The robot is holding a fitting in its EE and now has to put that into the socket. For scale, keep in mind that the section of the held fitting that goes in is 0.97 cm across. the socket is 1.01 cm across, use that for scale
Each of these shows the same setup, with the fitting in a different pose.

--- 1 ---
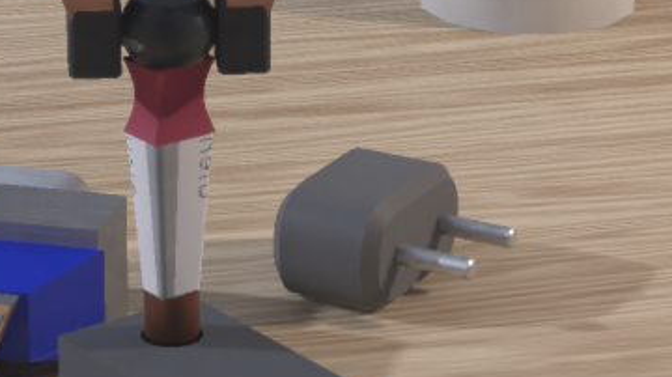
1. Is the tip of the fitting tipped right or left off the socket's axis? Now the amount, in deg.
0.0°

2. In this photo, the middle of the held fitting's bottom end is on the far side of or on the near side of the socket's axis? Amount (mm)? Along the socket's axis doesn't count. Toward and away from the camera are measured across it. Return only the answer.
0 mm

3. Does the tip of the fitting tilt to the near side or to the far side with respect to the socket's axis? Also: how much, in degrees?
0.0°

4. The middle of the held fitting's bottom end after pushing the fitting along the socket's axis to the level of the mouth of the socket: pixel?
[171, 334]

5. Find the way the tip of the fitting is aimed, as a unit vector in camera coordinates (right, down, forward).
[0.01, 0.96, 0.27]

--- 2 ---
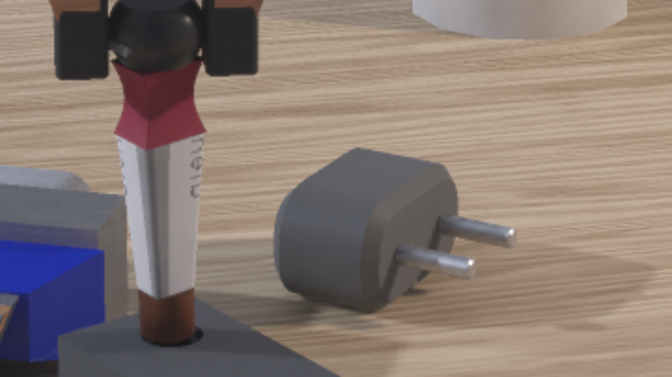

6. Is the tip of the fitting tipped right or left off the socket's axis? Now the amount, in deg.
right, 1.3°

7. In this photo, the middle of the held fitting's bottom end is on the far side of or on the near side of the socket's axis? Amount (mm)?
near side, 1 mm

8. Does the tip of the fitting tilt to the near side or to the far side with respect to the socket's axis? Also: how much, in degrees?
far side, 2.7°

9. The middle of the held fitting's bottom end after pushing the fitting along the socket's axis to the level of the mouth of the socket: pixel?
[167, 337]

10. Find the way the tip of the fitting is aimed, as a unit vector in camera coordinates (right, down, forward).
[0.03, 0.95, 0.32]

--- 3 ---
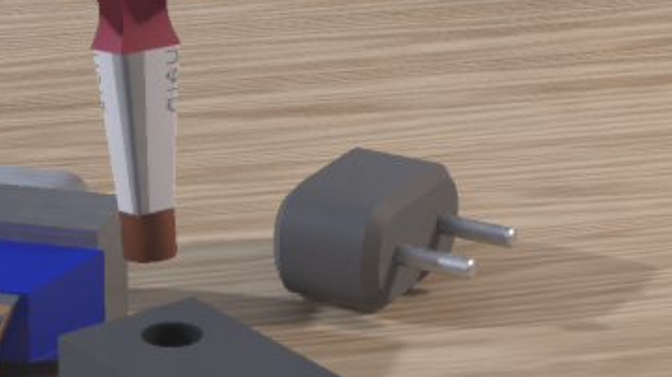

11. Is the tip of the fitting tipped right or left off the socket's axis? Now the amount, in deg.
right, 3.1°

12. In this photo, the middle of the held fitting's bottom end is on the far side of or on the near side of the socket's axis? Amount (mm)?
far side, 7 mm

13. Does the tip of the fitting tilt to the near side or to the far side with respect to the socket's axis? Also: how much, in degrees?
near side, 8.2°

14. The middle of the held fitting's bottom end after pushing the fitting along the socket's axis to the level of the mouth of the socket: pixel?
[150, 319]

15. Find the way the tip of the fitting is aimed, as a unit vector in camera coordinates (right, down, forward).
[0.06, 0.99, 0.13]

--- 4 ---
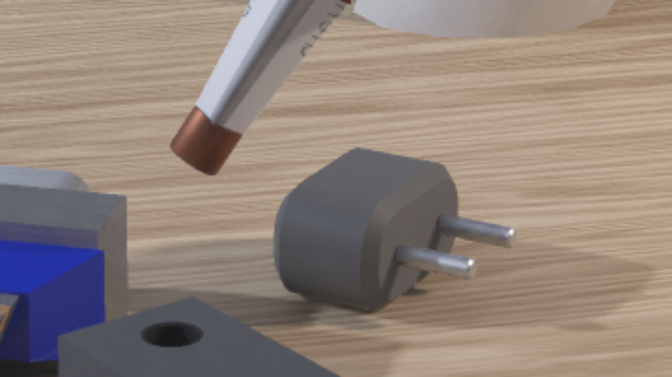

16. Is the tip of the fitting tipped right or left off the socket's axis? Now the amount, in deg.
left, 33.0°

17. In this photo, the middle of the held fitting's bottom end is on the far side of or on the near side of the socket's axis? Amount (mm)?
0 mm

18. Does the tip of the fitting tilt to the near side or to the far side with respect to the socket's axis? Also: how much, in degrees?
near side, 5.0°

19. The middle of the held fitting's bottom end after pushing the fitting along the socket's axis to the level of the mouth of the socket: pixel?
[194, 333]

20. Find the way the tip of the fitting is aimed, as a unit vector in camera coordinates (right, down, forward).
[-0.54, 0.83, 0.15]

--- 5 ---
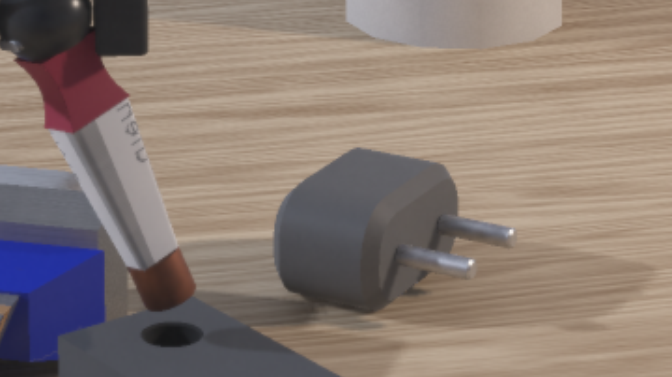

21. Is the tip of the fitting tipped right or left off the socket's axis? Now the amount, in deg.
right, 21.9°

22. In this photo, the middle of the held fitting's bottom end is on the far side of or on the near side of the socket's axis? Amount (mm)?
0 mm

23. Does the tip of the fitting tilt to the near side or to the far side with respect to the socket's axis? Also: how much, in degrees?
far side, 1.6°

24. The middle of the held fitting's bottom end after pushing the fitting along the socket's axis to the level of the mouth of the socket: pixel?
[171, 334]

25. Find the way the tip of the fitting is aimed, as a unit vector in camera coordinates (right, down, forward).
[0.38, 0.88, 0.28]

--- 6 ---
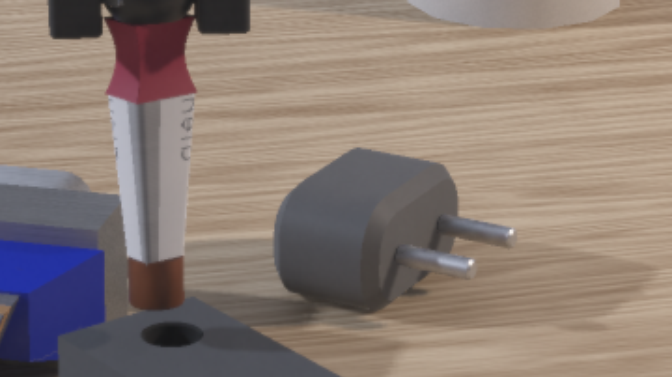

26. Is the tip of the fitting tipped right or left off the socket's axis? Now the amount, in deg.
right, 0.7°

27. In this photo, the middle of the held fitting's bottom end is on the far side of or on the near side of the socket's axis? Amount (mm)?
0 mm

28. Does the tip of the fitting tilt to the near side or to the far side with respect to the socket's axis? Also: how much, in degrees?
near side, 5.5°

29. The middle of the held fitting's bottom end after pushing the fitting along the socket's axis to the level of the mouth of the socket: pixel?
[157, 335]

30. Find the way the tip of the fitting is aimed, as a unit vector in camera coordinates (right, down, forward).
[0.02, 0.98, 0.18]

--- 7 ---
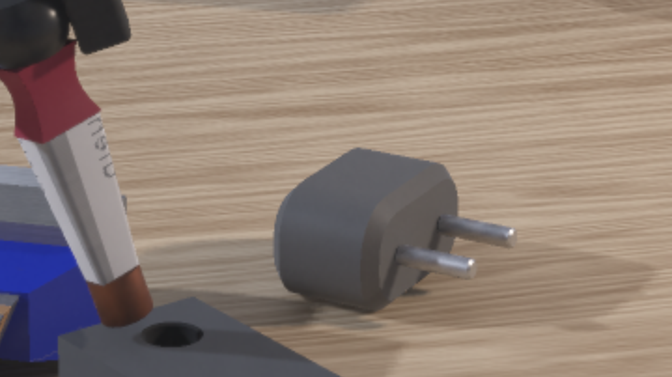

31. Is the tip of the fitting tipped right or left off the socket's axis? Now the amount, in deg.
right, 17.8°

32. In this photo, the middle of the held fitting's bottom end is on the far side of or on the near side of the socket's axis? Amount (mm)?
near side, 1 mm

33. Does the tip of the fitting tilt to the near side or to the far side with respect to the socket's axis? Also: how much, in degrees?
far side, 1.2°

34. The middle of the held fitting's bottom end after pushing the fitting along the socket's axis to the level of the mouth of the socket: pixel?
[128, 336]

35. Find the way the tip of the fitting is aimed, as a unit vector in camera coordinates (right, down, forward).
[0.31, 0.91, 0.28]
